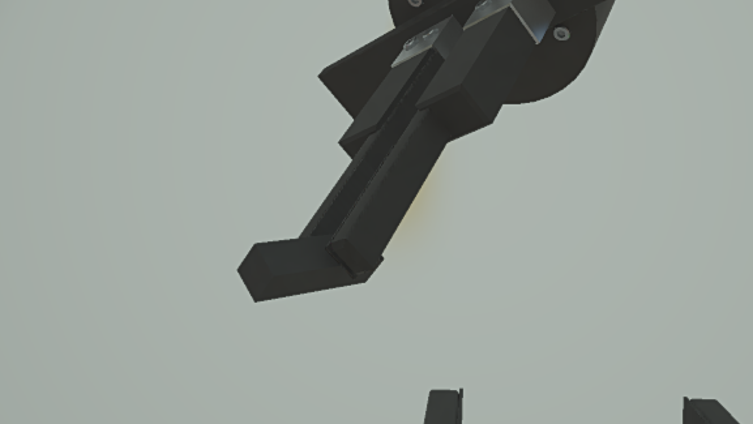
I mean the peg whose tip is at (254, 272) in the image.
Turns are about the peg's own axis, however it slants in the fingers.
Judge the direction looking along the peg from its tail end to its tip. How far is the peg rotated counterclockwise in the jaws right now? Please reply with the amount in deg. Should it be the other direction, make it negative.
-27
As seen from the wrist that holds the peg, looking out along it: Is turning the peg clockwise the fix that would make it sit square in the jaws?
no
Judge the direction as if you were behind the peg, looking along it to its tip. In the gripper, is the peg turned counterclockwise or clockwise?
clockwise
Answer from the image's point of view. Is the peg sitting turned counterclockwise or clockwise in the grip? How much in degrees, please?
counterclockwise, 27°
